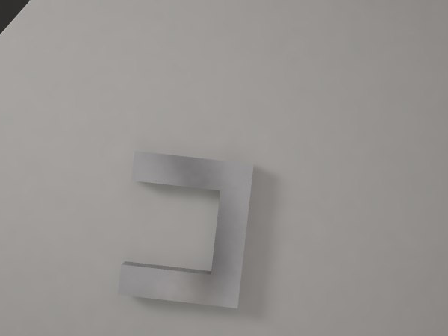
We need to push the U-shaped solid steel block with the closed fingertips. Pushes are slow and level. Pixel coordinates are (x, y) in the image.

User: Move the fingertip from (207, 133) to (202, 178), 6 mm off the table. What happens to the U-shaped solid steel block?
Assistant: It slides along with almost no turn.
